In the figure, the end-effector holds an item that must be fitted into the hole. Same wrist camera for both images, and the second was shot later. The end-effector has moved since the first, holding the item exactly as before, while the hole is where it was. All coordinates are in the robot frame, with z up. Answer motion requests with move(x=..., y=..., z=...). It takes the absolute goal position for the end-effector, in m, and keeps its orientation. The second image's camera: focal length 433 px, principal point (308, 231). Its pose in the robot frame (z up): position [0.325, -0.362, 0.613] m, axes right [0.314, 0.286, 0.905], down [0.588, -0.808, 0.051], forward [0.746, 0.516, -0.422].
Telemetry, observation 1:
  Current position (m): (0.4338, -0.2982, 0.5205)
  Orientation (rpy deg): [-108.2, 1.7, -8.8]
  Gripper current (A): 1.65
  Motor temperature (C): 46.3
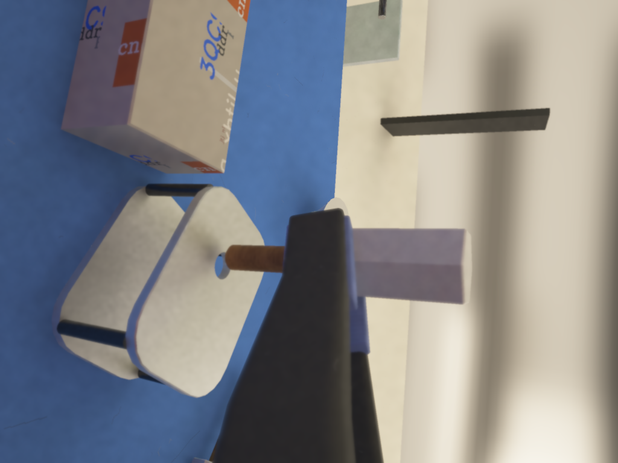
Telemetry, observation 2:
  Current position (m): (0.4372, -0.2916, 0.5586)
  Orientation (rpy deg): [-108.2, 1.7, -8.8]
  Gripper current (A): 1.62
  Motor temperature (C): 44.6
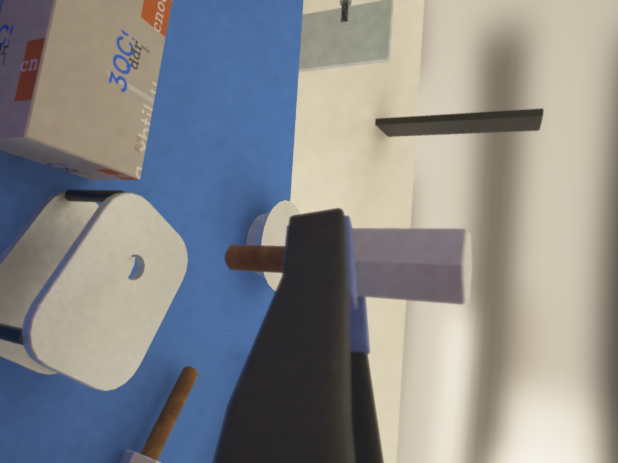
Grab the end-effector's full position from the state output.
(0.4372, -0.2916, 0.5586)
